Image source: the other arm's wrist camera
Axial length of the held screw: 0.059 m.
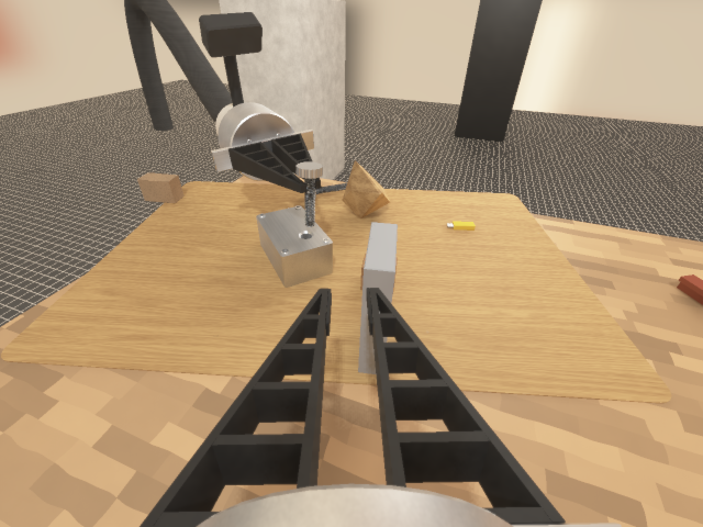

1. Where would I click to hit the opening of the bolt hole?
(306, 235)
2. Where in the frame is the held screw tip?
(309, 225)
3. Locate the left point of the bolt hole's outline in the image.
(300, 235)
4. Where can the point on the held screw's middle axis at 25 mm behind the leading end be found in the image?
(309, 201)
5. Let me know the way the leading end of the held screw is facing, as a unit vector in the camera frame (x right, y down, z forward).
[-0.05, 0.86, 0.51]
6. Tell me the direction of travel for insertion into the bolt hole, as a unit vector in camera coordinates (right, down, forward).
[-0.02, 0.82, 0.57]
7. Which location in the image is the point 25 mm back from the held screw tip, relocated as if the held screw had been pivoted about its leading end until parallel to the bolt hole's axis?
(308, 202)
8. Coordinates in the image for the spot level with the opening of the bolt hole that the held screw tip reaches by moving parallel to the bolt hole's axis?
(310, 234)
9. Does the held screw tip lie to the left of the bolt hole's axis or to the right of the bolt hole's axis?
right
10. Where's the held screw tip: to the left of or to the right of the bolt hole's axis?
right
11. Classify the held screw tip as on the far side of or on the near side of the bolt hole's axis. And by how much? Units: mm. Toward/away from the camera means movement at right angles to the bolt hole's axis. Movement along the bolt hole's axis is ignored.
1.5 mm to the far side
